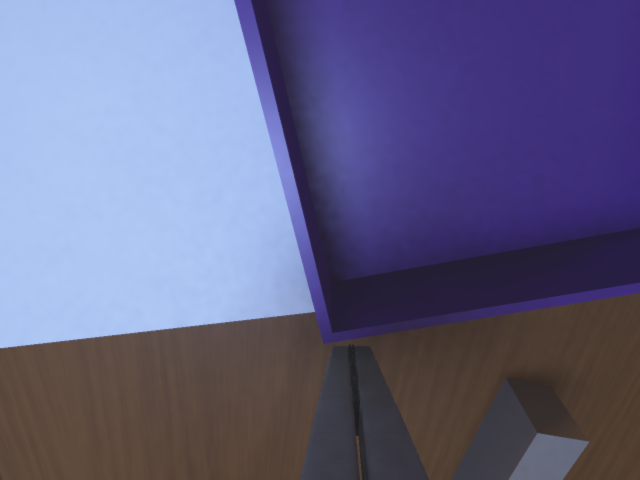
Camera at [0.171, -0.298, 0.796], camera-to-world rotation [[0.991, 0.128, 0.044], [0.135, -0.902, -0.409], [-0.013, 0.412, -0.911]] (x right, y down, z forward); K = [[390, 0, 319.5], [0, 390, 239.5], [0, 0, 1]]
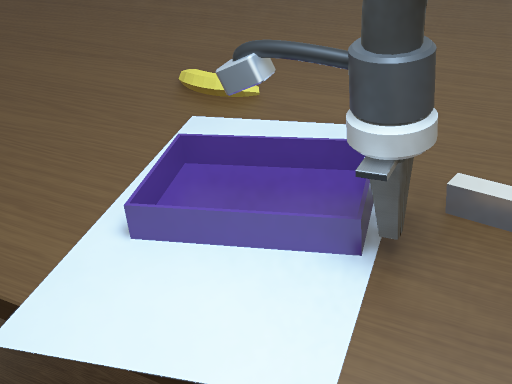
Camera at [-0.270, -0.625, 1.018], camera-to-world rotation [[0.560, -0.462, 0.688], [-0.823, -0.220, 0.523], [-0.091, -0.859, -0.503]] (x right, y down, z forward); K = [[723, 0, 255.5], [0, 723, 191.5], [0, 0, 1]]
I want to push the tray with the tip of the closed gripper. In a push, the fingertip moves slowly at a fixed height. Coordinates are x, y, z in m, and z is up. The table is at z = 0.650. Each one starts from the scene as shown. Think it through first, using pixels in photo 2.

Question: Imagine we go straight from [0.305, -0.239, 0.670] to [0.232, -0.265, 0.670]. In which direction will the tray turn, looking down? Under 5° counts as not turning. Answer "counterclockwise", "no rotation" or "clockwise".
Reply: Center of mass: [260, 194]
Path: [289, 143] to [272, 179]
Looking along the push, its line passes 0.010 m left of the center of mass.
Pushing on the left turns it clockwise.
Answer: clockwise

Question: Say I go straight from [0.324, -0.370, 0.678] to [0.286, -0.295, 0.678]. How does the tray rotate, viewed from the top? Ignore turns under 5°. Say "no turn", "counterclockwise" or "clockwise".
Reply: Center of mass: [260, 194]
Path: [412, 153] to [326, 154]
Looking along the push, its line passes 0.048 m right of the center of mass.
Pushing on the right turns it counterclockwise.
Answer: counterclockwise
